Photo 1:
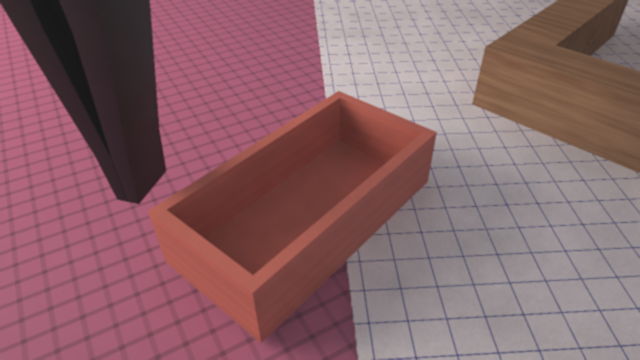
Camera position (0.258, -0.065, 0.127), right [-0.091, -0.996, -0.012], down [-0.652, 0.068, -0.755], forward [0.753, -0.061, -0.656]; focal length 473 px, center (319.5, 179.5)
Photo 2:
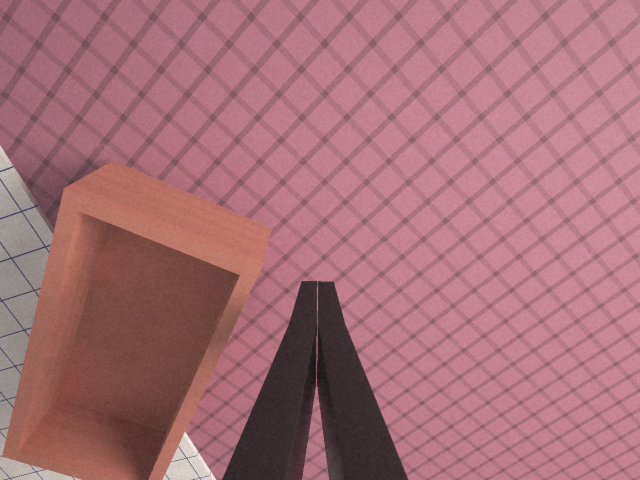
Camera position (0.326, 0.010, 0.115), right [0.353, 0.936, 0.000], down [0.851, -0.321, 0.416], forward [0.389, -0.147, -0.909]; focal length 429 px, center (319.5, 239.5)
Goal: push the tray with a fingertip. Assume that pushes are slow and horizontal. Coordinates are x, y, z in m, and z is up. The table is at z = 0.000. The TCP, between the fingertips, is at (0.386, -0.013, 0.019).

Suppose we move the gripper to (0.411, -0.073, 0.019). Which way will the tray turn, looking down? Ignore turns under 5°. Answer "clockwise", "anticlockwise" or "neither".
clockwise

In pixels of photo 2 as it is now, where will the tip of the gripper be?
(166, 428)

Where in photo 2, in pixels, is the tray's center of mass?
(138, 338)

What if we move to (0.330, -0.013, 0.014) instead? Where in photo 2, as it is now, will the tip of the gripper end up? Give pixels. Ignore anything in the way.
(228, 102)
